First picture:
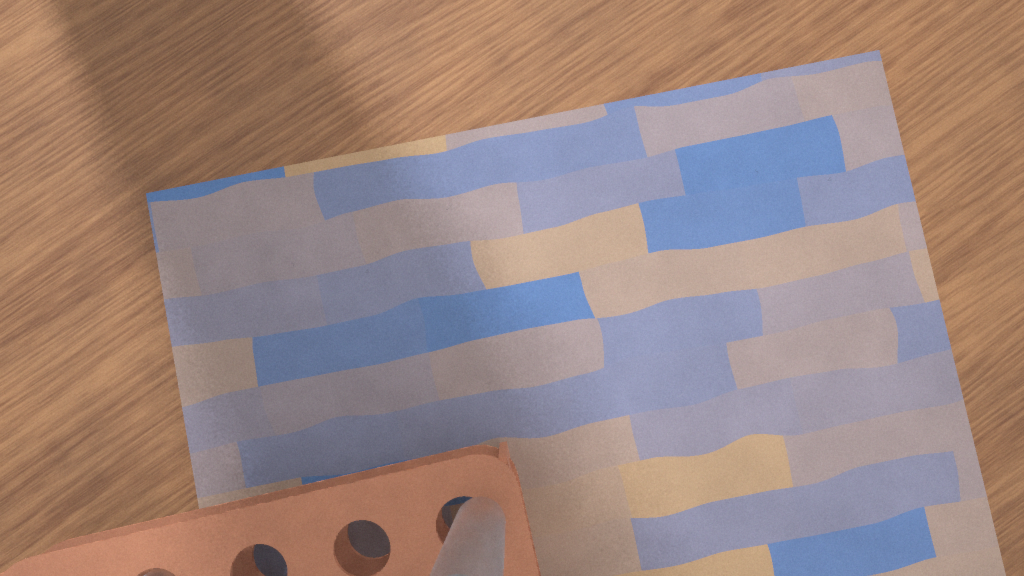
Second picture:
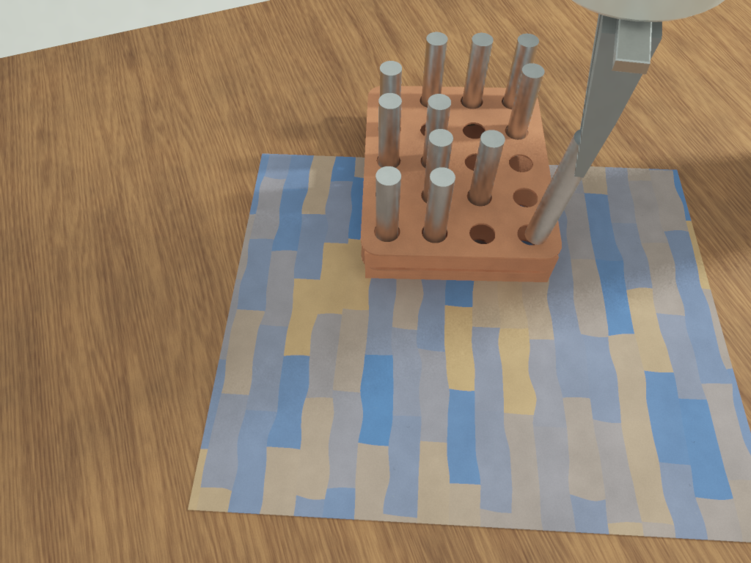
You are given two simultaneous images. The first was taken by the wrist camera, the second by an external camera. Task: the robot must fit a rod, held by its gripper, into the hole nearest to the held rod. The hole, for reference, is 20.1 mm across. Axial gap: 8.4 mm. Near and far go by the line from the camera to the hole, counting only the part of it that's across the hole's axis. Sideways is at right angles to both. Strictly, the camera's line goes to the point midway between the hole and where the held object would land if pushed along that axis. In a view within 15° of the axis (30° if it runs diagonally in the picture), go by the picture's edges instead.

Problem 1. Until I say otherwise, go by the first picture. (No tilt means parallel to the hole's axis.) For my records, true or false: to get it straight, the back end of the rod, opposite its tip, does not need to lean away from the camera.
False
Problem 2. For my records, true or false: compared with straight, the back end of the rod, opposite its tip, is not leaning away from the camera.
True
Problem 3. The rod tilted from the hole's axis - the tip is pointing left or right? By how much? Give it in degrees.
right, 1 deg
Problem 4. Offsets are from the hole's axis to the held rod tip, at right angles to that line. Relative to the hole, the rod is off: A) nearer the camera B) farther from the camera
A
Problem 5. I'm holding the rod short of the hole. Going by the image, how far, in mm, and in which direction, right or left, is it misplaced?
5.4 mm, right
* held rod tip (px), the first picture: (480, 522)
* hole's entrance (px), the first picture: (464, 525)
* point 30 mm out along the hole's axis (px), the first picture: (458, 552)
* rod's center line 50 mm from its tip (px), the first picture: (472, 557)
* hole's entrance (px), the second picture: (530, 234)
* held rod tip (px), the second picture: (536, 235)
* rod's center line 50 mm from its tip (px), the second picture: (558, 192)
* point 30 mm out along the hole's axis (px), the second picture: (539, 210)
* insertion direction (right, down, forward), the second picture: [0.00, 0.52, 0.85]
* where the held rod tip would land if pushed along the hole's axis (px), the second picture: (533, 241)
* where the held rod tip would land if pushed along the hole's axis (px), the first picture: (481, 516)
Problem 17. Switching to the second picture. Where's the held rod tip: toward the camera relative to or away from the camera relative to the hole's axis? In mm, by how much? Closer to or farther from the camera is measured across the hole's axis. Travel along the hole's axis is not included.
toward, 5.4 mm
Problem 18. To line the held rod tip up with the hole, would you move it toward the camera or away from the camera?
away
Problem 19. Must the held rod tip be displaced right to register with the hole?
no
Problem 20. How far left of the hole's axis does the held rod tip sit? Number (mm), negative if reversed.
-4.0
